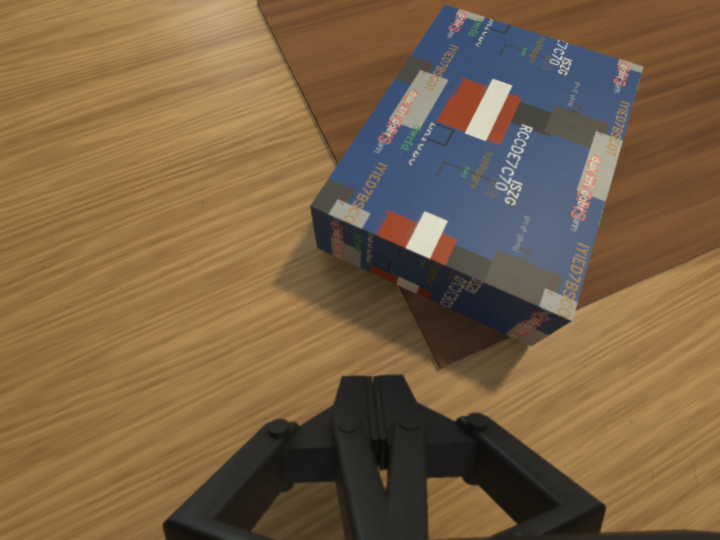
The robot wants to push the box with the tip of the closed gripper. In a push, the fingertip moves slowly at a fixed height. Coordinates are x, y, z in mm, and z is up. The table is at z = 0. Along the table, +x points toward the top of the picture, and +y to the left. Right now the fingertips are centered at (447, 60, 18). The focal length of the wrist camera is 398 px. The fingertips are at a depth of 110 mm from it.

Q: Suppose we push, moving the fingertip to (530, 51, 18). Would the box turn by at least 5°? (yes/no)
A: yes

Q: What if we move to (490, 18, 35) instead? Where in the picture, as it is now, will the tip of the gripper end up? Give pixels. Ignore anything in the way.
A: (520, 225)

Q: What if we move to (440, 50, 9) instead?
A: (406, 418)
